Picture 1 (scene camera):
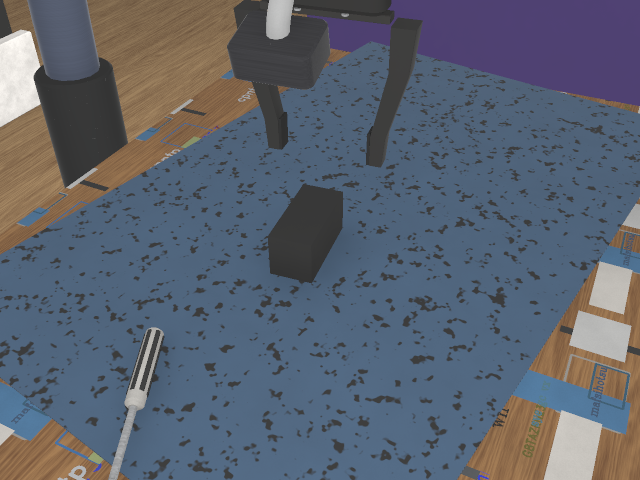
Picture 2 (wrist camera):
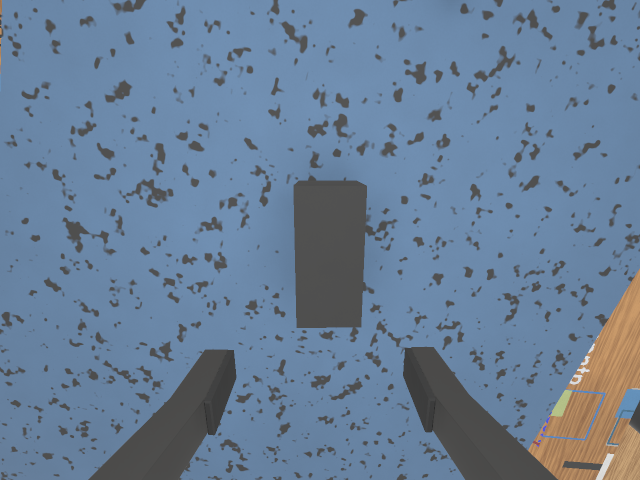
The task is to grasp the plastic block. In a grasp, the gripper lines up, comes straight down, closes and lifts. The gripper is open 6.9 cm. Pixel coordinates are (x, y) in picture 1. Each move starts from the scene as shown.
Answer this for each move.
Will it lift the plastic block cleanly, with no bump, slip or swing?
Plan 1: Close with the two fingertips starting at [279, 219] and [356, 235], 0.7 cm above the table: Yes.
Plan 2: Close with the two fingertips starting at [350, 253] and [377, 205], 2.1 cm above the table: No.
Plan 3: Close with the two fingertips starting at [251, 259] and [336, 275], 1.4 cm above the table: Yes.
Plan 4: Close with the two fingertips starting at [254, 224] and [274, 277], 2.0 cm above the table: No.
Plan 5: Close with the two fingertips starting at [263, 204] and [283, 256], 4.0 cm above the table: No.
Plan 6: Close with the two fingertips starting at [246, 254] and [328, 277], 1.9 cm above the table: No.
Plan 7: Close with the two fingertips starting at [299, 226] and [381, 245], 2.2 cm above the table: No.
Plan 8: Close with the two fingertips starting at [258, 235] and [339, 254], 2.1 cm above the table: Yes.
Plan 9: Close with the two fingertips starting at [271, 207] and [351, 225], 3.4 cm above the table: Yes.
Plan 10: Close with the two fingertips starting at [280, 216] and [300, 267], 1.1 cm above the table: No.
